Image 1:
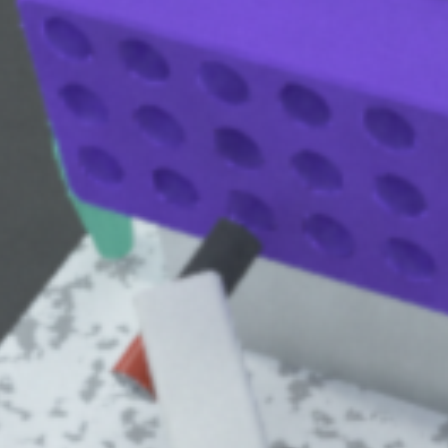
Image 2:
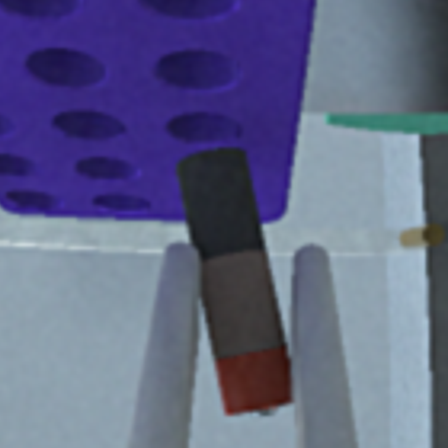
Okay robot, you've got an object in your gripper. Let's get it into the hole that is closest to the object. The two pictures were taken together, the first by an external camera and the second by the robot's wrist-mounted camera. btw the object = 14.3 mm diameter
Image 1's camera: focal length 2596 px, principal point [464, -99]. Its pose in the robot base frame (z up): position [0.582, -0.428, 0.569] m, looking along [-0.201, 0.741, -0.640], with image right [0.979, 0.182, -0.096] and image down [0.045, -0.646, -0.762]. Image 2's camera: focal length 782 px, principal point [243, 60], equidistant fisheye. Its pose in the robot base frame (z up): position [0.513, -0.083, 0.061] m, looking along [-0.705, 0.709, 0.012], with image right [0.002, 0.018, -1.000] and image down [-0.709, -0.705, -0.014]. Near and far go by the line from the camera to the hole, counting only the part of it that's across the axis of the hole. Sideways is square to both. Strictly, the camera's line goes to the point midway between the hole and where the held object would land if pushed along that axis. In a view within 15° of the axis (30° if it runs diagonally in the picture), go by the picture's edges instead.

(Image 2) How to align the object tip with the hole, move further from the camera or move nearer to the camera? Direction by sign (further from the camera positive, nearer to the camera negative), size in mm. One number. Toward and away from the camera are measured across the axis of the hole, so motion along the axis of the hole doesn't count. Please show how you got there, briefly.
Image 2: tip at [210, 157], hole at [204, 129]
Image 1: tip at [241, 233], hole at [250, 212]
Let g be the gap along the axis, d the offset away from image 2's camera, and s the offset to the right in image 2
s ≈ 1.5 mm
In image 2 it looks 5.5 mm out along the axis: 0.91 g + 0.42 d = 5.5
In image 1 it looks 1.2 mm across the axis (right is positive): -0.89 d + 0.46 s = 1.2
Solving: g = 6.3 mm, d = -0.6 mm
Answer: +0.6
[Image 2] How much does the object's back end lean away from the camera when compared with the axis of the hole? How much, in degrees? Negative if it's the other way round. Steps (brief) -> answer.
If it were straight, the object would be seen about 67° from end-on
It's seen about 75° from end-on
Its back end leans 75 - 67 = 8° further from the camera, so its tip points nearer to the camera
Answer: +8
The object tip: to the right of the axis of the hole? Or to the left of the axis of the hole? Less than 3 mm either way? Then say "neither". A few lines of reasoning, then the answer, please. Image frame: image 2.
Tip at [210, 157], hole at [204, 129]
Gap along the axis ≈ 6.3 mm
Pushed straight in, it lands at [211, 129]
Its miss has a component of 7.6 px to the right
Scale that way ≈ 4.96 px/mm
Offset = 7.6 / 4.96 = 1.5 mm
Answer: neither
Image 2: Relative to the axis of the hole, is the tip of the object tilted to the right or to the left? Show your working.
Tip at [210, 157]
50 mm back along its center line: [262, 409]
If it were straight, that would be at [201, 413]
The difference has a component of 62.0 px to the right
At about 5.52 px/mm, that's 62.0 / 5.52 = 11.2 mm
Its back end leans asin(11.2 / 50) = 13° that way, so its tip points to the left
Answer: Left
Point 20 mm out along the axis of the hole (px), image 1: [213, 265]
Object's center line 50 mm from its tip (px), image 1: [132, 387]
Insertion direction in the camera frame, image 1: [0.43, -0.61, 0.66]
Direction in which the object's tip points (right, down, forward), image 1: [0.51, -0.73, 0.45]
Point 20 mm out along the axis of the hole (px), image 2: [200, 224]
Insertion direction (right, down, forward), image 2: [0.02, -0.87, 0.50]
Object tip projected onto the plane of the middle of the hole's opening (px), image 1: [252, 216]
